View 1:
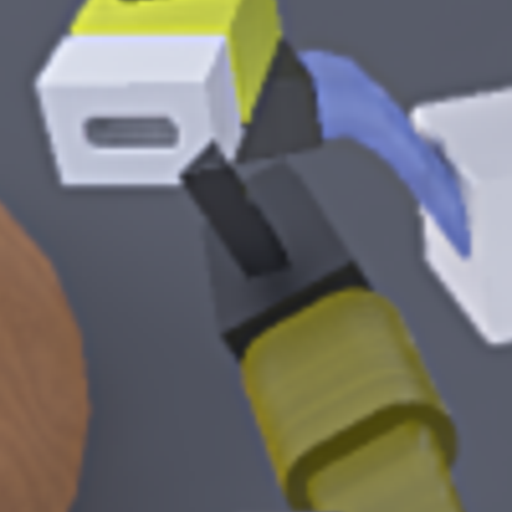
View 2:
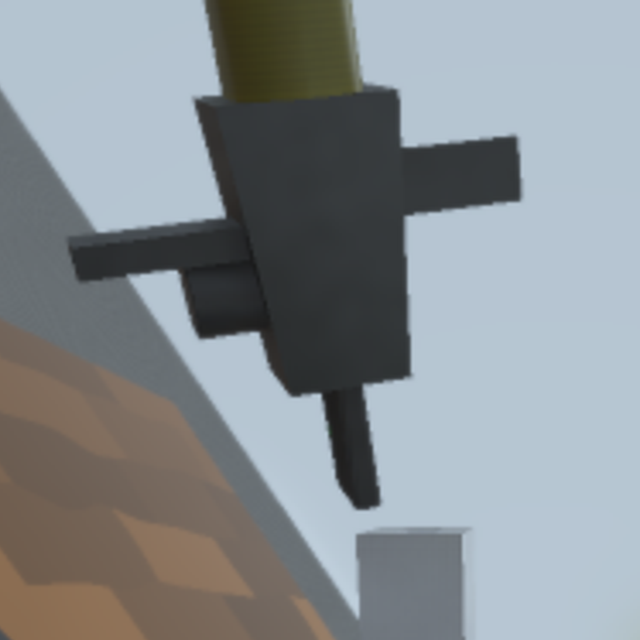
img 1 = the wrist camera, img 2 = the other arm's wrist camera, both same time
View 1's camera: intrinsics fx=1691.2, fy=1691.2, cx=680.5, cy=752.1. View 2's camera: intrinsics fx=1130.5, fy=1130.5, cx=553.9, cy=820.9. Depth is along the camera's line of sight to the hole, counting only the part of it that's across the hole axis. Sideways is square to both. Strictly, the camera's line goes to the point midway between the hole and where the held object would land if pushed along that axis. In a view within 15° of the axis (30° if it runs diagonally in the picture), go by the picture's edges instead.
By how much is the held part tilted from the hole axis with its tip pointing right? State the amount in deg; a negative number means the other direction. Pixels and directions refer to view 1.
-19
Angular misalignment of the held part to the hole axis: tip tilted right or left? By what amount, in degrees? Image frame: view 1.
19° left
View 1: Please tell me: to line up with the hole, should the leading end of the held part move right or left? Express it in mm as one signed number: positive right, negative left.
-9
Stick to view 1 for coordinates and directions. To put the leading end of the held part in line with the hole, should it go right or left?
Left
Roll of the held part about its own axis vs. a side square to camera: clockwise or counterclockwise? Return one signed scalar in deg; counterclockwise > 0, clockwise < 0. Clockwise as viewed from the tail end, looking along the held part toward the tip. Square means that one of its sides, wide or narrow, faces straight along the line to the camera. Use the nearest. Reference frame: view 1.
+9
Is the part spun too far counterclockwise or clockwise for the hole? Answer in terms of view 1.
Counterclockwise
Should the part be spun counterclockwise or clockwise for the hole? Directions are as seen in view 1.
Clockwise
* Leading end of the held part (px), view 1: (253, 187)
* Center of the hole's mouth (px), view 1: (132, 134)
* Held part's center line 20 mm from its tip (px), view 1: (311, 323)
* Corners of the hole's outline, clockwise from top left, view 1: (81, 119), (175, 118), (181, 149), (89, 150)
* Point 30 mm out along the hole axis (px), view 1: (33, 332)
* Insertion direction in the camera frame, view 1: [-0.03, -0.69, 0.73]
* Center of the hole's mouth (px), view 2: (418, 530)
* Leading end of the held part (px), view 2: (359, 494)
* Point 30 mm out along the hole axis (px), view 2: (403, 98)
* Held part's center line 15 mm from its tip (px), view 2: (320, 262)
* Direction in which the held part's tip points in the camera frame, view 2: [0.06, 0.80, 0.60]
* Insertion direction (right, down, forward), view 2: [0.00, 0.96, 0.29]
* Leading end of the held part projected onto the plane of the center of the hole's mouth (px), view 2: (361, 536)
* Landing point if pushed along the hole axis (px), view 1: (259, 171)
